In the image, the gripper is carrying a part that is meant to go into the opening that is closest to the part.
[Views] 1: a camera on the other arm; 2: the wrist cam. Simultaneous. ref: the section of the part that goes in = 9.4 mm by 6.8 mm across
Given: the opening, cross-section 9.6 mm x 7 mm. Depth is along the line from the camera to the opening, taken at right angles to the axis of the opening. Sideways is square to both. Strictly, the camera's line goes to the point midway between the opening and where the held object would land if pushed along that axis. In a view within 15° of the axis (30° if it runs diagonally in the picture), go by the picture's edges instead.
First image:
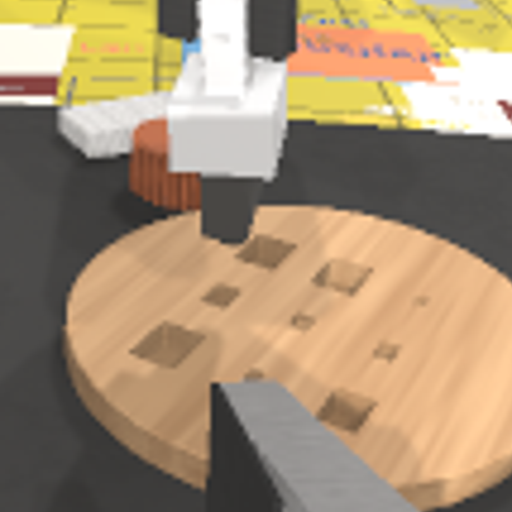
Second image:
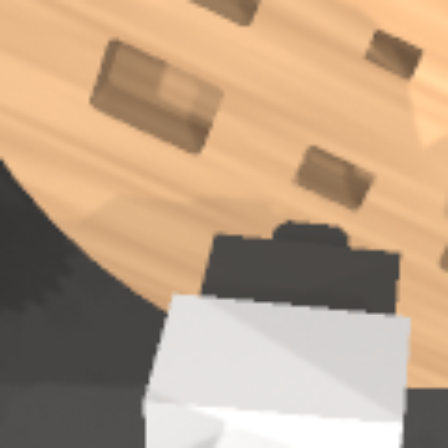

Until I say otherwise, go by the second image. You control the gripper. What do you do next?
Swing the part's back end 9 deg left, pivoting on its leading end. Twist it 17 deg clockwise, as seen from its back end. Move the part 2.0 mm to the far side. Then push it straight in.

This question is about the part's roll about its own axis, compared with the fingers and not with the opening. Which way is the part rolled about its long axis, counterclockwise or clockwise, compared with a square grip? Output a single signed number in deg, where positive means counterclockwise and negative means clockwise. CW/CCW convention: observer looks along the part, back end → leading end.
17
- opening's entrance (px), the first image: (221,294)
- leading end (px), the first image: (233,236)
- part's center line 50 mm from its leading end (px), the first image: (228,43)
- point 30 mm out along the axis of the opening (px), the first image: (231,183)
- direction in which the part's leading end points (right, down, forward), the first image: [0.12, 0.79, 0.59]
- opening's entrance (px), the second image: (334,181)
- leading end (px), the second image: (312,239)
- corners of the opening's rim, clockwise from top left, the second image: (310,146), (375,177), (356,214), (293,185)
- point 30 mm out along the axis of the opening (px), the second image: (277,309)
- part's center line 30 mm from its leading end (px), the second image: (284,408)
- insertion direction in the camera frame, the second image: [0.12, -0.58, 0.80]
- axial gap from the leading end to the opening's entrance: 16.9 mm
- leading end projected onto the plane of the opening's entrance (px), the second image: (342,171)
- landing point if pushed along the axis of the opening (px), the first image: (227,298)
